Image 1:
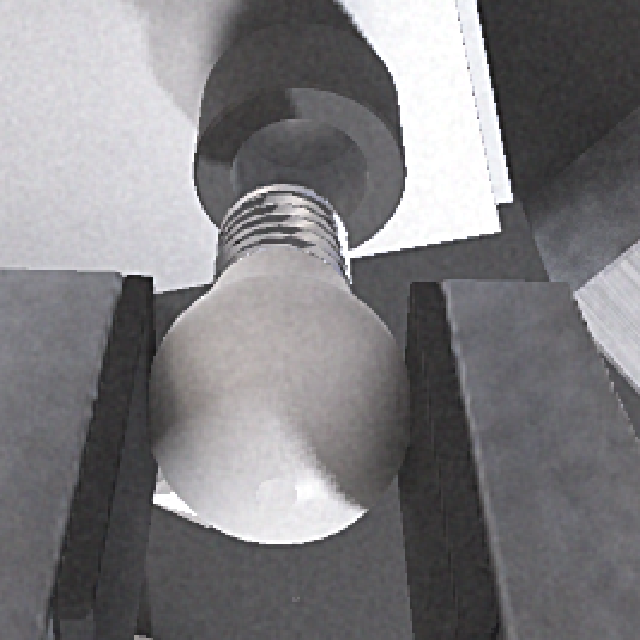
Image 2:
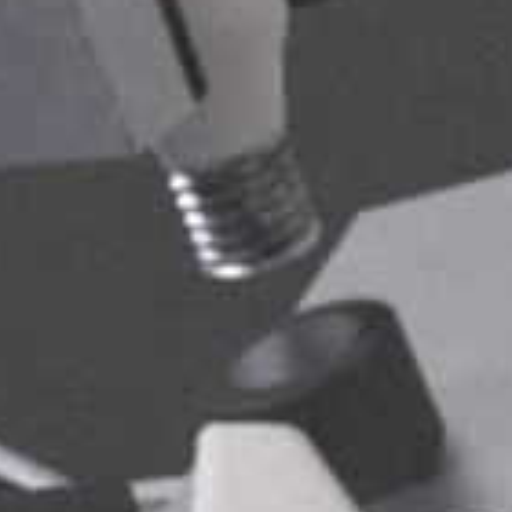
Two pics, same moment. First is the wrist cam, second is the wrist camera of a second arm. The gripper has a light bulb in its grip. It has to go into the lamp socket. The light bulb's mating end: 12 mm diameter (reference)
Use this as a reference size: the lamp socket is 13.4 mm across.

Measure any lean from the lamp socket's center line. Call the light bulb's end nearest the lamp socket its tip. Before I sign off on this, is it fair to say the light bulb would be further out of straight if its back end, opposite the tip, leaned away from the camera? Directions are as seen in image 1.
No
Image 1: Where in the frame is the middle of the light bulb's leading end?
[282, 237]
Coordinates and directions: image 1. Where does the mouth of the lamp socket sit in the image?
[299, 177]
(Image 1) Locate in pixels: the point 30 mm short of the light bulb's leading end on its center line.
[278, 450]
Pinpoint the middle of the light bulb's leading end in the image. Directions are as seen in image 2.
[262, 250]
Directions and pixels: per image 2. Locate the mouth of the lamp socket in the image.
[294, 350]
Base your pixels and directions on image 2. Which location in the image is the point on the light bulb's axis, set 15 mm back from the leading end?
[211, 108]
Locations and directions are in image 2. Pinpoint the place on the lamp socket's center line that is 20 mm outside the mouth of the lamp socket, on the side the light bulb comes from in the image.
[212, 166]
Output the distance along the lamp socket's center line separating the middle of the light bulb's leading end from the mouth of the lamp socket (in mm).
10 mm
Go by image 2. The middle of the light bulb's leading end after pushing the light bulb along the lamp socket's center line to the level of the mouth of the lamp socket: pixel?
[302, 342]
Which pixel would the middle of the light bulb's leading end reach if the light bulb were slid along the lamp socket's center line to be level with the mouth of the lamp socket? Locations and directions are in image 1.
[284, 177]
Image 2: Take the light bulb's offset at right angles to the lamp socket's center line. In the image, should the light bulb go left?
Yes
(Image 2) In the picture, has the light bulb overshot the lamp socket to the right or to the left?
It has overshot to the right.
